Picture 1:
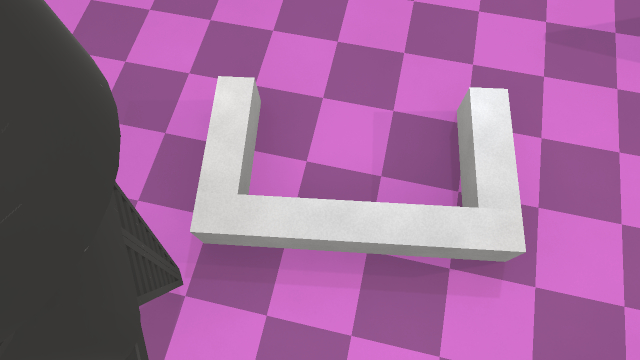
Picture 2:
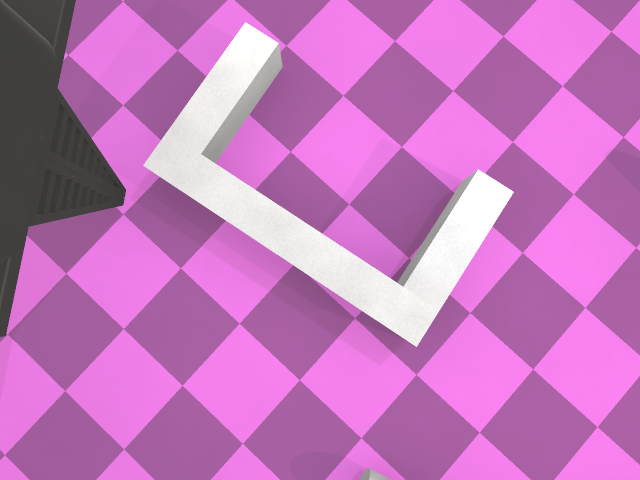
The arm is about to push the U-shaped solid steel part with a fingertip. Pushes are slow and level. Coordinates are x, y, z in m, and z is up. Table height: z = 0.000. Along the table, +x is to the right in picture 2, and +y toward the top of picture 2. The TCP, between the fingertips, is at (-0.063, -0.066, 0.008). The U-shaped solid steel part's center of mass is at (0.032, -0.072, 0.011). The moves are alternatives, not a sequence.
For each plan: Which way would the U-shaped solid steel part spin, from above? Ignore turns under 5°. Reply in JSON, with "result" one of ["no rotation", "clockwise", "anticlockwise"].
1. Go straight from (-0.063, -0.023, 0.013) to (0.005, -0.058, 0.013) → {"result": "no rotation"}
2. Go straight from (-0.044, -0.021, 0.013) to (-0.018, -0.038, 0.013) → {"result": "no rotation"}
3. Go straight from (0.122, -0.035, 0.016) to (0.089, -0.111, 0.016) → {"result": "clockwise"}
